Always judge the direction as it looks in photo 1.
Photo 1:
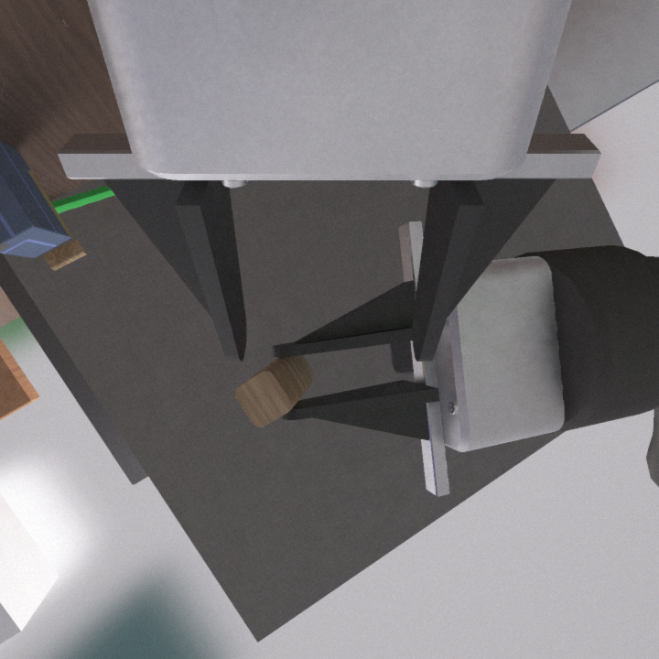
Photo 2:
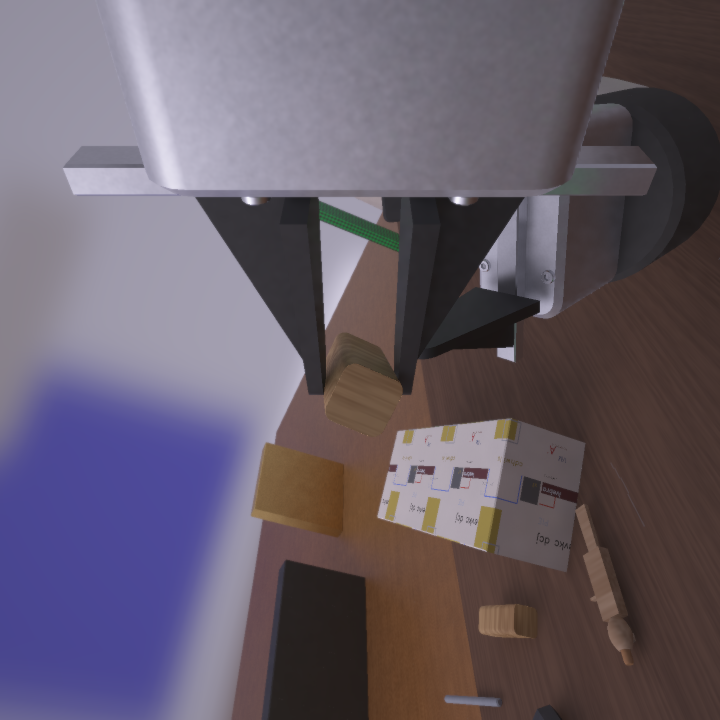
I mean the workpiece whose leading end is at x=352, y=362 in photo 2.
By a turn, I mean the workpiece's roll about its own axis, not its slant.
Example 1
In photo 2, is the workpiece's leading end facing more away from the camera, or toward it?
away
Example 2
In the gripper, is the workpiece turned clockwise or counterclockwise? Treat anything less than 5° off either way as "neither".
counterclockwise
